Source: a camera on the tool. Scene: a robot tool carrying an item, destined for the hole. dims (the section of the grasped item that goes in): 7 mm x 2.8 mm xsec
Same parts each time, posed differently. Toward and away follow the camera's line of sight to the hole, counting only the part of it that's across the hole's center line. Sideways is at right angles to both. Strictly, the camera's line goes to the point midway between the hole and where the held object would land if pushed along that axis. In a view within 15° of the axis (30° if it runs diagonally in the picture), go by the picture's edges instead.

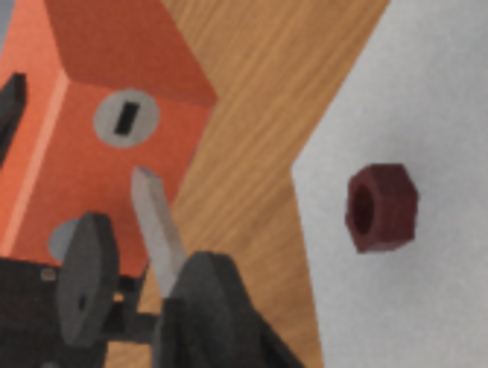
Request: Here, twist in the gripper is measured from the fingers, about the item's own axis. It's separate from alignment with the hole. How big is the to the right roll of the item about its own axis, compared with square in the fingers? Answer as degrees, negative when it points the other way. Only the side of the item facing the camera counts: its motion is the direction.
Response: 11

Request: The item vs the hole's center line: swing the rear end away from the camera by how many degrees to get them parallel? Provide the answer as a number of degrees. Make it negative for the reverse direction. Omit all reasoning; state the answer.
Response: 0

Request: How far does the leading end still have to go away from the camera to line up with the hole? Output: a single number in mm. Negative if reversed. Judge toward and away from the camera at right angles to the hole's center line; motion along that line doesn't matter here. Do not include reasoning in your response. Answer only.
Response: -1

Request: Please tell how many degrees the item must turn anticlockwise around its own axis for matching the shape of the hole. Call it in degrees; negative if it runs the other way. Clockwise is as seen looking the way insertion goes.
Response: -1

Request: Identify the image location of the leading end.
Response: [141, 171]

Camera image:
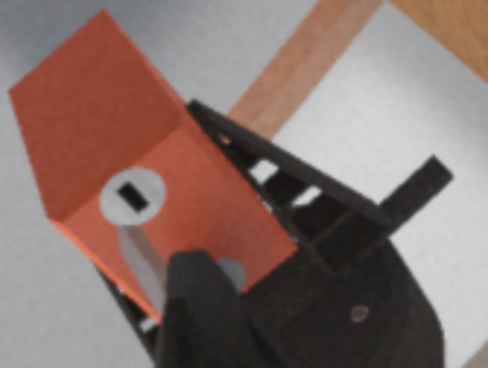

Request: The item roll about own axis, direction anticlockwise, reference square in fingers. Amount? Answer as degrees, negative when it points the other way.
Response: 5

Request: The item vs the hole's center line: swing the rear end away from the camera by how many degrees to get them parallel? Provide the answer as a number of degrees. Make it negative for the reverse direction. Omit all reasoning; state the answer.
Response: 10

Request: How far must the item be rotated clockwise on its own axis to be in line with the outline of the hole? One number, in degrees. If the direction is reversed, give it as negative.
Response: -38

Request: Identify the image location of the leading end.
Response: [124, 230]

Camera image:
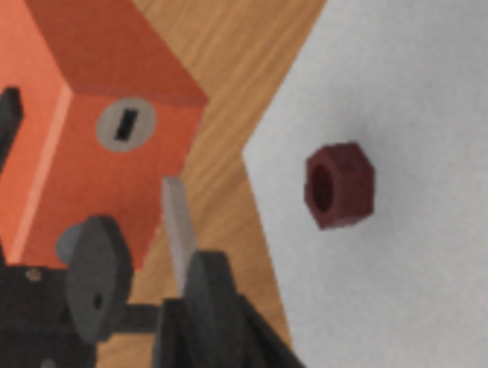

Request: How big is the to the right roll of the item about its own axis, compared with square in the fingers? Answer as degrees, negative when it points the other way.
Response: 0

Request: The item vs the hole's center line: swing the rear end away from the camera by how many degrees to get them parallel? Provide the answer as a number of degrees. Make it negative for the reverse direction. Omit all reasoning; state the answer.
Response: 10

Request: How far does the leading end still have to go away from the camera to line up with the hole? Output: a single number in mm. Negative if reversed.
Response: 2

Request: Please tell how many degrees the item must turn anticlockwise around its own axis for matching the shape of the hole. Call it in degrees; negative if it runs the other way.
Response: -11

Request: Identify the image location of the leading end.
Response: [170, 180]
